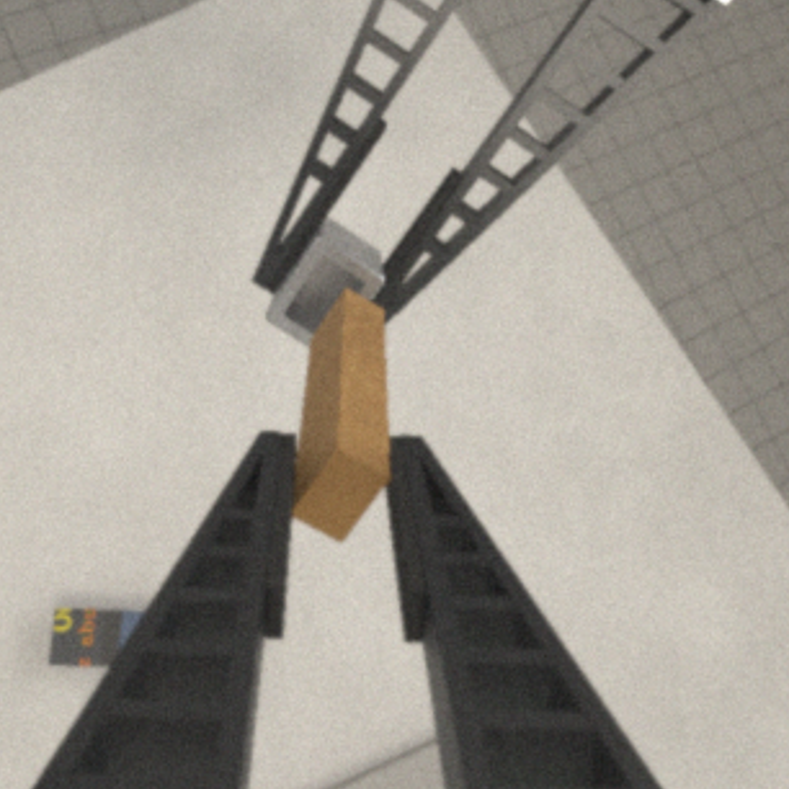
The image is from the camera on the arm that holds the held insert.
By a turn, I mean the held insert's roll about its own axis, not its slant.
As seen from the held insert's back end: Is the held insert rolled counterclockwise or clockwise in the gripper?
clockwise
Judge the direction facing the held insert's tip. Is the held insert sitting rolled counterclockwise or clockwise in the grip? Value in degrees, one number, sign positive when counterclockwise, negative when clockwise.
29.7
